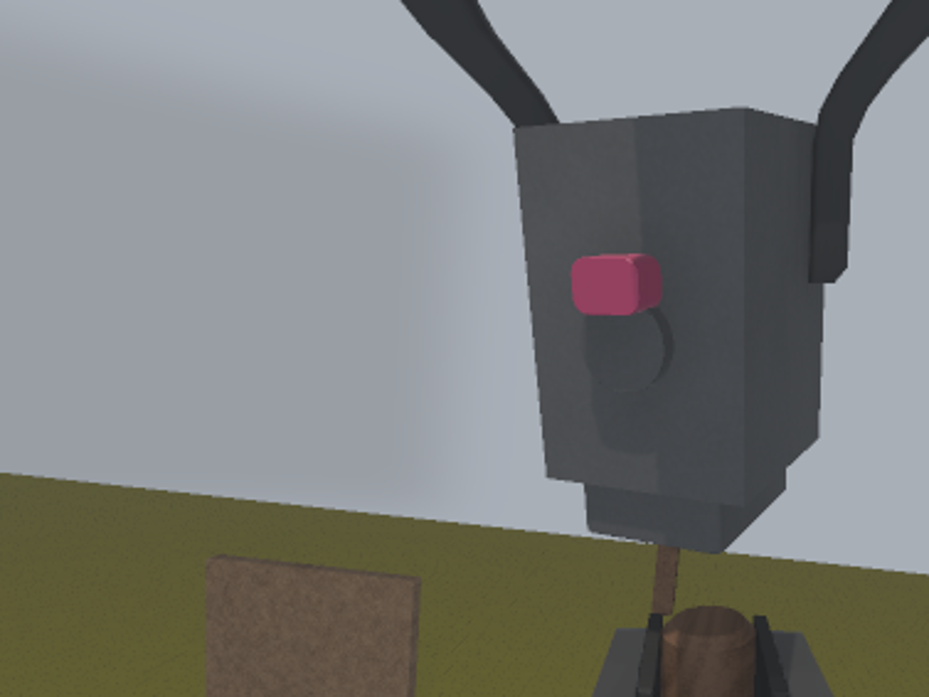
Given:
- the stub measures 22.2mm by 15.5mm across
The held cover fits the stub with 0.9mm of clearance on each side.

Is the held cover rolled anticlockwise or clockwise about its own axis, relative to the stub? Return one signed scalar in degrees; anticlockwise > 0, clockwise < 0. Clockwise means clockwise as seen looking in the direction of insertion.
-18

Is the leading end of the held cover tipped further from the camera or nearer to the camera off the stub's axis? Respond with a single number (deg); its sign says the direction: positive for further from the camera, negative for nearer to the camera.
14

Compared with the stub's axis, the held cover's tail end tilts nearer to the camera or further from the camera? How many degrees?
Nearer, 14 deg

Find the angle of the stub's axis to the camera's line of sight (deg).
74 deg

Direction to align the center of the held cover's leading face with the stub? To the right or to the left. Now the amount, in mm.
Right, 3.2 mm

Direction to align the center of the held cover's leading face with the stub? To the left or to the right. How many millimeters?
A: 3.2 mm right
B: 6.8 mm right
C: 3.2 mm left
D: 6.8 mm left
A

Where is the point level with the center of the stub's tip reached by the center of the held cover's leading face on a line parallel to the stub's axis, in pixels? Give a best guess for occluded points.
x=689, y=622

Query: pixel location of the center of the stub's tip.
x=709, y=620

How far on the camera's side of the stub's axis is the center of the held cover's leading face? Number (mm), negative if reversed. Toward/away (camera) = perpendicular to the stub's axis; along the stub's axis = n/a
1.6

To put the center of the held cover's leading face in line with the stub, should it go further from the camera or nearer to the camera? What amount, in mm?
Further, 1.6 mm

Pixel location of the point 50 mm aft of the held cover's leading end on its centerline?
x=683, y=169

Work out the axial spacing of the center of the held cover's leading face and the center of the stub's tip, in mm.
18.6 mm

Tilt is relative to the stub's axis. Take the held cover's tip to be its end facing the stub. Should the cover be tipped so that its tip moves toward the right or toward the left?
Its tip should move toward the left.

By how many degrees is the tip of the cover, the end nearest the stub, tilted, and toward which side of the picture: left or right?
2° to the right

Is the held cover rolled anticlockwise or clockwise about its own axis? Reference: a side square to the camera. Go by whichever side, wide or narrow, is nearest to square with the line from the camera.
Clockwise

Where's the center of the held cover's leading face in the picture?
x=692, y=509

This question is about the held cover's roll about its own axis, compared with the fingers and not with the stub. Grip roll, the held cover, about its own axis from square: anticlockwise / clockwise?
Clockwise

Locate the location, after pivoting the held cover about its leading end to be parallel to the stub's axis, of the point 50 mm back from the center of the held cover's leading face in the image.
x=699, y=182
